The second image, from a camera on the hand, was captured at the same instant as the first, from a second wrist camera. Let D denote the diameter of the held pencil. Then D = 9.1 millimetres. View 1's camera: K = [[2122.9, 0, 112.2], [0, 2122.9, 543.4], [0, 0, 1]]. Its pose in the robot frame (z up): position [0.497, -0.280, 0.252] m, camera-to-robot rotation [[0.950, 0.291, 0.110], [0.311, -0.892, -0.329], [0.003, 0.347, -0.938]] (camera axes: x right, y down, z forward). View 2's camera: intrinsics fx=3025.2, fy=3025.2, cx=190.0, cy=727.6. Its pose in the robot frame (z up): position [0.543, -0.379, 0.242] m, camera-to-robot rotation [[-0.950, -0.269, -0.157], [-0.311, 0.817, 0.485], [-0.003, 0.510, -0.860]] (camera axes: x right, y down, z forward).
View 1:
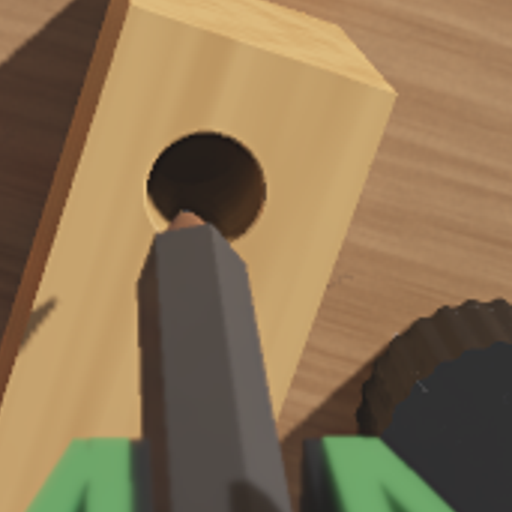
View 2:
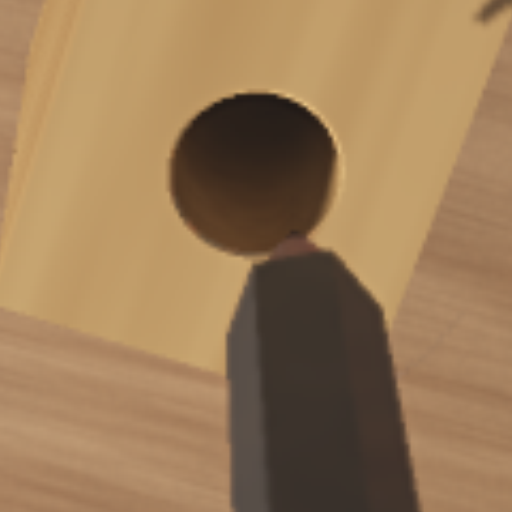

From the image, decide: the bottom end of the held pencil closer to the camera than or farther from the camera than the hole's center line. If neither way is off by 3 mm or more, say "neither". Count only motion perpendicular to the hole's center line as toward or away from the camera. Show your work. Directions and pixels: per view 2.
Leading end at (294, 238), hole at (256, 174)
Gap along the axis ≈ 10.8 mm
Pushed straight in, it lands at (290, 176)
Its miss has a component of 4.5 px farther from the camera
Scale that way ≈ 14.55 px/mm
Offset = 4.5 / 14.55 = 0.3 mm
Answer: neither
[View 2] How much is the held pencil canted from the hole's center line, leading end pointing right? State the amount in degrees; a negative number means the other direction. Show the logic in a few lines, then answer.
Leading end at (294, 238)
30 mm back along its center line: (312, 397)
If it were straight, that would be at (309, 444)
The difference has a component of 5.0 px right
At about 18.65 px/mm, that's 5.0 / 18.65 = 0.3 mm
Its back end leans asin(0.3 / 30) = 1° that way, so its leading end points left
Answer: -1
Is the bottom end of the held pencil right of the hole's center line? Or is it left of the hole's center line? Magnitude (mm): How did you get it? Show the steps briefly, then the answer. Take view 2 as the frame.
Leading end at (294, 238), hole at (256, 174)
Gap along the axis ≈ 10.8 mm
Pushed straight in, it lands at (290, 176)
Its miss has a component of 33.9 px right
Scale that way ≈ 15.28 px/mm
Offset = 33.9 / 15.28 = 2.2 mm
Answer: Right, 2.2 mm
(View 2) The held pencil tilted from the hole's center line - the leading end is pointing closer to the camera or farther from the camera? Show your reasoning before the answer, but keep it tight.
If it were straight, the held pencil would be seen about 22° from end-on
It's seen about 16° from end-on
Its back end leans 22 - 16 = 6° closer to the camera, so its leading end points farther from the camera
Answer: Farther
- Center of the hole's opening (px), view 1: (204, 192)
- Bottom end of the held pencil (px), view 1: (184, 213)
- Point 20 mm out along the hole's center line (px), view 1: (214, 237)
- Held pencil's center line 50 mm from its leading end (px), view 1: (207, 427)
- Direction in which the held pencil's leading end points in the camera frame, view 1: [0.00, -0.43, 0.90]
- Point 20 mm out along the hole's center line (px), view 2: (261, 292)
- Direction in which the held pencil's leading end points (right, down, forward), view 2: [0.00, -0.43, 0.90]
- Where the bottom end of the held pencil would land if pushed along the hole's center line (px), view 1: (180, 190)
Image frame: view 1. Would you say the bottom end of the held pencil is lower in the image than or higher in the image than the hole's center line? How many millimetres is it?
Higher, 0.2 mm
